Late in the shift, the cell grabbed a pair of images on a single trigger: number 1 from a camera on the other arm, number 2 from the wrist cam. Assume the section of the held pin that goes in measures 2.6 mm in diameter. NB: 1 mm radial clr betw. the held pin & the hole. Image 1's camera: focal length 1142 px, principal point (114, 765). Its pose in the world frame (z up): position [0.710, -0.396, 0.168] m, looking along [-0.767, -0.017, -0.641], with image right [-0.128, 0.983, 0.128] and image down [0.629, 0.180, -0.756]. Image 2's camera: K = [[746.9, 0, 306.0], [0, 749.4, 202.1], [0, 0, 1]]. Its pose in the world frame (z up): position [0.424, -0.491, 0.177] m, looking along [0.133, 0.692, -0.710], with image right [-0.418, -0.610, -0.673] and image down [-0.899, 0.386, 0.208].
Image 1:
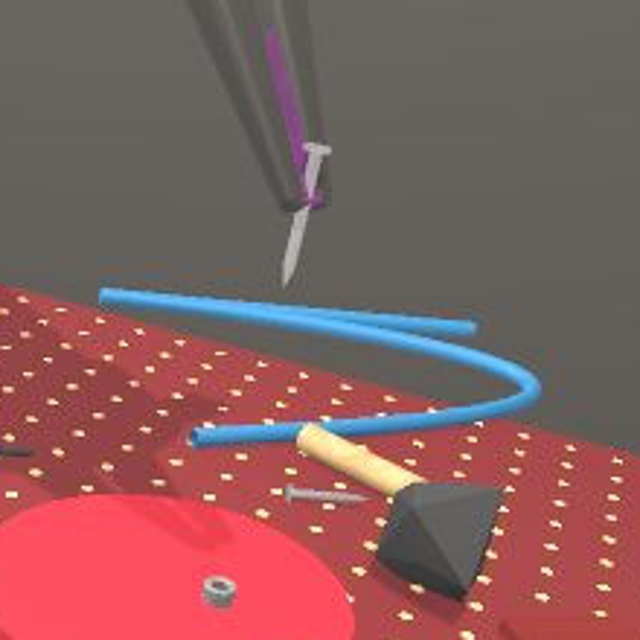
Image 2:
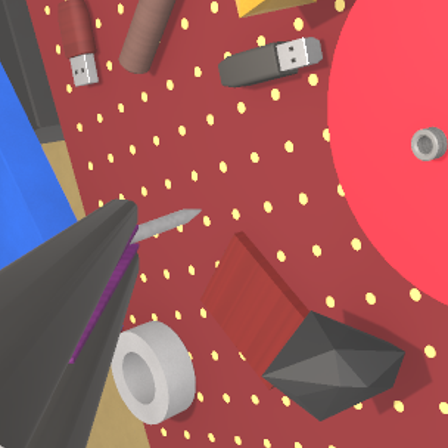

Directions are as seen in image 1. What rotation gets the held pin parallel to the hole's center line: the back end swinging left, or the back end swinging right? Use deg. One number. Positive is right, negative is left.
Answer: -1
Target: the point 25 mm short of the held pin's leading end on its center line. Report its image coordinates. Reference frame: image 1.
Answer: (314, 159)
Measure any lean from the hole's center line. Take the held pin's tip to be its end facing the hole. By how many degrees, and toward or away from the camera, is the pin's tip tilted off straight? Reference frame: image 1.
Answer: 3 degrees, toward the camera.
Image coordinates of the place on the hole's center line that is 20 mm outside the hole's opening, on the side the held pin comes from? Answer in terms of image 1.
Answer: (236, 515)
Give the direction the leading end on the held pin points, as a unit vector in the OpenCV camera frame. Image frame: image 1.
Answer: [-0.16, 0.79, 0.60]
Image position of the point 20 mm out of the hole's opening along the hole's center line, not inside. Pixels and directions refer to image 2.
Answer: (376, 158)
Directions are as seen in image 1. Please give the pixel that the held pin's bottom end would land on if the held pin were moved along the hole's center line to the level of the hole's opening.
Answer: (219, 582)
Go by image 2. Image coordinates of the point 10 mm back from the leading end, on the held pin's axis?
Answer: (157, 226)
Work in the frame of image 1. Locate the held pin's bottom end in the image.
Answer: (284, 286)
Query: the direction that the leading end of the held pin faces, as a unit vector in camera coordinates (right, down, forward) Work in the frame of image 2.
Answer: [0.66, -0.27, 0.70]
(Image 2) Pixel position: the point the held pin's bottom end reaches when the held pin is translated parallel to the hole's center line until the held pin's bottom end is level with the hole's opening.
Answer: (425, 147)
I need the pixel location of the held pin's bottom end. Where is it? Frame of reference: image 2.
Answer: (200, 210)
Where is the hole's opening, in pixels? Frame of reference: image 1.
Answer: (221, 584)
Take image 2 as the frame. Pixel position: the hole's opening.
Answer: (423, 145)
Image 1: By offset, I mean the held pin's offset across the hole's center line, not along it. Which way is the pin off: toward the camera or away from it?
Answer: Away from the camera, 0.7 mm.
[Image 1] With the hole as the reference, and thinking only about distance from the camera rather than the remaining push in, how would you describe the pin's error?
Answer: Further from the camera than the target
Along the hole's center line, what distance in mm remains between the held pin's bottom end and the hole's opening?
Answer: 75.0 mm
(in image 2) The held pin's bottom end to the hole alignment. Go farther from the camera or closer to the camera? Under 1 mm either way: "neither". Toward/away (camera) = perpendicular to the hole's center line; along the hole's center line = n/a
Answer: neither
